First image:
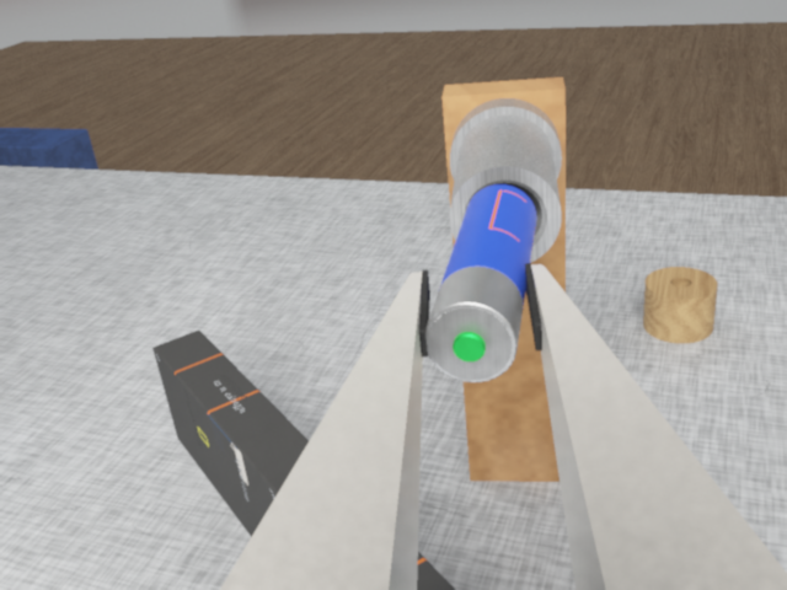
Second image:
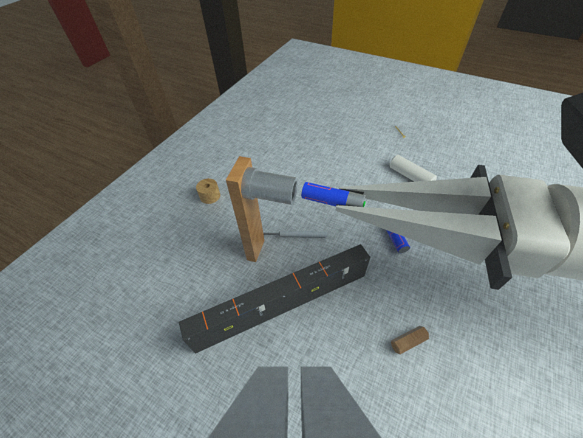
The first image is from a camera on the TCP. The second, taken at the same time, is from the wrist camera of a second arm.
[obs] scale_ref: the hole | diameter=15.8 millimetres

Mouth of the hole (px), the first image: [504, 219]
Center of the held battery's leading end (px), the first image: [501, 217]
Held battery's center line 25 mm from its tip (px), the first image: [487, 271]
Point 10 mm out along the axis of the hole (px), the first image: [504, 239]
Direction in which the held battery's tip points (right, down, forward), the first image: [0.21, -0.47, 0.86]
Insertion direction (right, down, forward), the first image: [0.12, -0.49, 0.87]
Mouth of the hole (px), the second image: [294, 191]
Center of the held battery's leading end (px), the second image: [303, 190]
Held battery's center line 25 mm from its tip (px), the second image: [332, 196]
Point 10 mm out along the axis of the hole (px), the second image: [305, 193]
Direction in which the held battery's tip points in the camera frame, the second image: [-0.94, -0.24, 0.26]
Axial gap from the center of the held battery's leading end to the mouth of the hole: 8.4 mm
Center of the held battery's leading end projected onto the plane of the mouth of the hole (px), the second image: [294, 188]
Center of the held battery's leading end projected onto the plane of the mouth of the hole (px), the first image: [501, 201]

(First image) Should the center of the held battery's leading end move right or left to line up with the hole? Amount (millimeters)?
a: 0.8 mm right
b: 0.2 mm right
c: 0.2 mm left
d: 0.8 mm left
a

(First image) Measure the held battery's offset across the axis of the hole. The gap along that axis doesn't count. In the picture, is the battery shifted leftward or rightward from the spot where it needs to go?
It's shifted leftward.

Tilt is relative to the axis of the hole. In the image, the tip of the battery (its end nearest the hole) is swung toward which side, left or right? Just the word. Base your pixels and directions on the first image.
right

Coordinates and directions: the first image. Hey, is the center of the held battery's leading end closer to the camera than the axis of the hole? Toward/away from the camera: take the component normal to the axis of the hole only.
Yes

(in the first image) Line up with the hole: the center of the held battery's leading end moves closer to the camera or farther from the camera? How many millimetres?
4.2 mm farther
